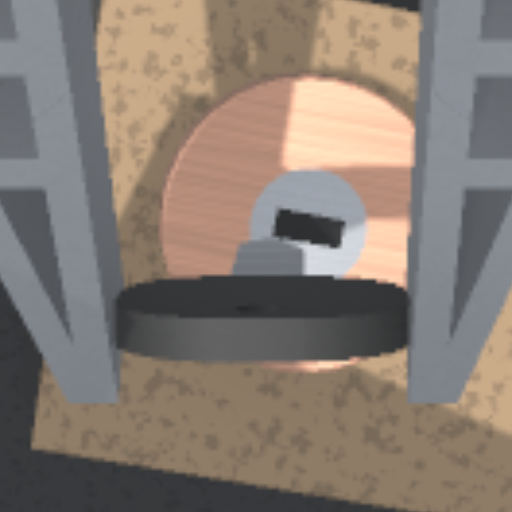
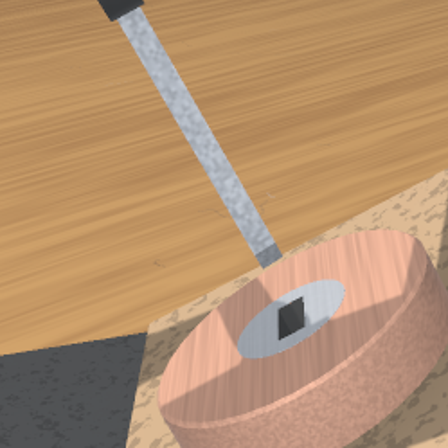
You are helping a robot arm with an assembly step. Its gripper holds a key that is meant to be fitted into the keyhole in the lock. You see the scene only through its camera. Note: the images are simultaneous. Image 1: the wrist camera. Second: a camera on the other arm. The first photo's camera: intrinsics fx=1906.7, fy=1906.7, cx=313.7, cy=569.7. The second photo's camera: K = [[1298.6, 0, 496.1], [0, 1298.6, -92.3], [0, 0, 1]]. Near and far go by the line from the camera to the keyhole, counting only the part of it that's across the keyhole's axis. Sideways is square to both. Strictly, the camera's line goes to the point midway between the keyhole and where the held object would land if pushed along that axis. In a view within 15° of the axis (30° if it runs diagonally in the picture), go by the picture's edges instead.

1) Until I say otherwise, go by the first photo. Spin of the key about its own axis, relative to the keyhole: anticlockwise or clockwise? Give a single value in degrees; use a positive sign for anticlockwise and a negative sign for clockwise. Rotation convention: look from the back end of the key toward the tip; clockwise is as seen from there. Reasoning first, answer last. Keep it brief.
Across its tip, its midline runs from [264, 250] to [283, 250]
Matched to the keyhole, that would run from [264, 248] to [283, 252]
So it's rolled about 11° anticlockwise
Answer: 11
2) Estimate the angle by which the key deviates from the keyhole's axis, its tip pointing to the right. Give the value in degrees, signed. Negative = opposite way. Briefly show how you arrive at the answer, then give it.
Tip at [273, 250]
50 mm back along its center line: [260, 330]
If it were straight, that would be at [331, 339]
The difference has a component of 70.6 px to the left
At about 12.86 px/mm, that's 70.6 / 12.86 = 5.5 mm
Its back end leans asin(5.5 / 50) = 6° that way, so its tip points to the right
Answer: 6
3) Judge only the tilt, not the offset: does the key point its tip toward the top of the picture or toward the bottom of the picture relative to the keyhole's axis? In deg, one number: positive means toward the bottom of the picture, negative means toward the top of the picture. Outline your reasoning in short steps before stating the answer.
Tip at [273, 250]
50 mm back along its center line: [260, 330]
If it were straight, that would be at [331, 339]
The difference has a component of 9.7 px toward the top of the picture
At about 12.81 px/mm, that's 9.7 / 12.81 = 0.8 mm
Its back end leans asin(0.8 / 50) = 1° that way, so its tip points toward the bottom of the picture
Answer: 1
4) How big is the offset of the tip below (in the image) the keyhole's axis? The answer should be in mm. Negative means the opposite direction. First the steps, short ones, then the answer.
Tip at [273, 250], keyhole at [308, 228]
Gap along the axis ≈ 8.6 mm
Pushed straight in, it lands at [266, 239]
Its miss has a component of 10.1 px toward the bottom of the picture
Scale that way ≈ 9.44 px/mm
Offset = 10.1 / 9.44 = 1.1 mm
Answer: 1.1
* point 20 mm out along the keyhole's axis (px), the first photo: [331, 254]
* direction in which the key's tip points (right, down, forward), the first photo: [0.00, -0.28, 0.96]
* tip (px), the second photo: [270, 259]
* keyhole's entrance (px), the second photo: [291, 317]
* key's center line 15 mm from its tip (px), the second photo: [201, 140]
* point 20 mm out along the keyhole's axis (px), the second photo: [202, 159]
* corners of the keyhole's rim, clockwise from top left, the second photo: [278, 309], [303, 295], [305, 327], [278, 341]
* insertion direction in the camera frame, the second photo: [0.42, 0.88, 0.21]
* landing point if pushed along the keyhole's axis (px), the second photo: [309, 327]
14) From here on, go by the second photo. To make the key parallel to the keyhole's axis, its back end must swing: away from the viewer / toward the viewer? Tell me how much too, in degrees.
6° away
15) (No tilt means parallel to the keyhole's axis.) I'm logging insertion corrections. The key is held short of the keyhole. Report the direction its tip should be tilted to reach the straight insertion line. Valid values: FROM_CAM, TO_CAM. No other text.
TO_CAM
